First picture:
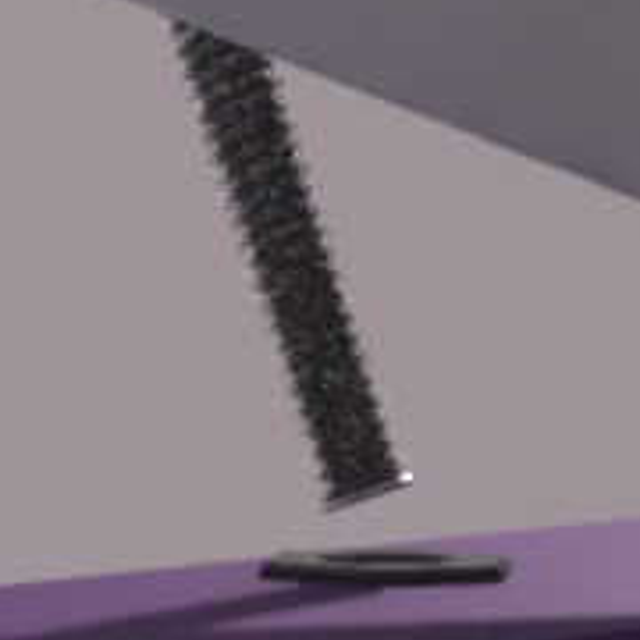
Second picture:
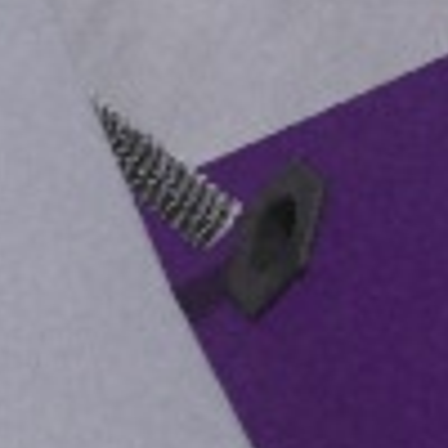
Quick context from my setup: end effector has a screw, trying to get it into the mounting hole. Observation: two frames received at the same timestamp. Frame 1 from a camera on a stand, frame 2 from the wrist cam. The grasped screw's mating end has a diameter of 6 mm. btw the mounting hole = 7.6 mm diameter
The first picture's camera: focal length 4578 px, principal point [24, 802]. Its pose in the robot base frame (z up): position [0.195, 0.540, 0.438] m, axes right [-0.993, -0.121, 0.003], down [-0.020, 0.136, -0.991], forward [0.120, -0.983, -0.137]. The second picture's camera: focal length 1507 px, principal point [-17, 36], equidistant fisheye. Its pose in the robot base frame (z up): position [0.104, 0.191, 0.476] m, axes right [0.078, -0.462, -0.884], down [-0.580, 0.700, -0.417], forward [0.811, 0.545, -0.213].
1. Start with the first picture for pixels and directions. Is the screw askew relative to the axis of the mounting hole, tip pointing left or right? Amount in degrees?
19 degrees right

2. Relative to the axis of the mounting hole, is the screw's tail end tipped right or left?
left

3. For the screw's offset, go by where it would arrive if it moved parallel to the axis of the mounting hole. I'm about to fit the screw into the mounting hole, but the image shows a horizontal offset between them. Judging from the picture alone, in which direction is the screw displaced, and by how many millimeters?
Left, 1.0 mm.

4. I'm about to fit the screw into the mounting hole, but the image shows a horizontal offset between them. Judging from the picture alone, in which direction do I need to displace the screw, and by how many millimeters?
Right, 1.0 mm.

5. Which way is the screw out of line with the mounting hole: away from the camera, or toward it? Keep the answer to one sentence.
It is out of line toward the camera.

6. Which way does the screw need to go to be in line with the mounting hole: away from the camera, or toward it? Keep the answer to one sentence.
It needs to go away from the camera.

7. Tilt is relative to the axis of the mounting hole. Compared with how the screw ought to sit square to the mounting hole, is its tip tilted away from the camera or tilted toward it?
Toward it

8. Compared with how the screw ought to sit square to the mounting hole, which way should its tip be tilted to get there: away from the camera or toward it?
Away from the camera

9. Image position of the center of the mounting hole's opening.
[385, 558]

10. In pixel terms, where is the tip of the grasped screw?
[368, 499]

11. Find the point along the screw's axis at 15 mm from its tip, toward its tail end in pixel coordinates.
[290, 257]

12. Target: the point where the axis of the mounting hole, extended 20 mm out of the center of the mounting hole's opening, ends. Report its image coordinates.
[390, 220]

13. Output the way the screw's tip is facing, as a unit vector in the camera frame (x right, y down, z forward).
[0.31, 0.95, 0.05]

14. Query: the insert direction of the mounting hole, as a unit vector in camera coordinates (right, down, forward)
[0.00, 0.99, 0.14]

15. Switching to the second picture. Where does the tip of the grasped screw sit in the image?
[223, 229]

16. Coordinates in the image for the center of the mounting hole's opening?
[270, 235]

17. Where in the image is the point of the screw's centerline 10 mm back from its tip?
[140, 164]

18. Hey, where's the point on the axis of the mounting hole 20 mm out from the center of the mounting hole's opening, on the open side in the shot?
[84, 151]

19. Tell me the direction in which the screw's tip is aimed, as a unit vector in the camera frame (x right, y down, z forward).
[0.79, 0.61, -0.04]

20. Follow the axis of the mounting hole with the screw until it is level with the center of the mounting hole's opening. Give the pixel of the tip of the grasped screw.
[255, 243]

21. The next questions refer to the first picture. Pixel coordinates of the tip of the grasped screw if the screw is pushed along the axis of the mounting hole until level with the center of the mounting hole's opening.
[367, 561]

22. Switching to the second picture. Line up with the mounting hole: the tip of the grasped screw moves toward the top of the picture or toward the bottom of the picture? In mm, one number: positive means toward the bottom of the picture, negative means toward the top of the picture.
-1.3

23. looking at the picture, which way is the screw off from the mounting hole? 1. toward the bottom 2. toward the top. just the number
1

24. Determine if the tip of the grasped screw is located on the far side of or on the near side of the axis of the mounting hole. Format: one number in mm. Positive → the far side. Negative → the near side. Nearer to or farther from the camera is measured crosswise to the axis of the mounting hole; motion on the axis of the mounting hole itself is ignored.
2.1

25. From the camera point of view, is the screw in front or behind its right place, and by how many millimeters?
Behind, 2.1 mm

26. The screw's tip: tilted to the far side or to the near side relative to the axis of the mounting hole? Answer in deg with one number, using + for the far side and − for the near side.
-14
